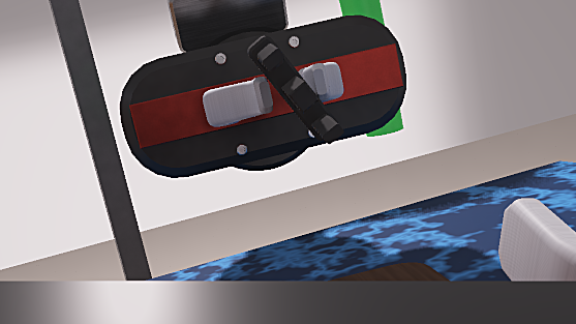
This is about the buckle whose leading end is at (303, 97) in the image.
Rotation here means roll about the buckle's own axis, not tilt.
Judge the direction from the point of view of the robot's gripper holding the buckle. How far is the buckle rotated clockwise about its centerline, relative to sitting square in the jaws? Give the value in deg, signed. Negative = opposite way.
28

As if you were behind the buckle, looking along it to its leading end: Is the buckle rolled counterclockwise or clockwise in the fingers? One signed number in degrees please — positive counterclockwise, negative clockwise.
-28

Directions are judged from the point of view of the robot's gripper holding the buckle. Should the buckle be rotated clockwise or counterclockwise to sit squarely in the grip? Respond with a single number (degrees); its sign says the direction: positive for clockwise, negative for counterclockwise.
-28

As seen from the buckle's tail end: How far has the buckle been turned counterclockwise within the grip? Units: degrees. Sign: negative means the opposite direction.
-28
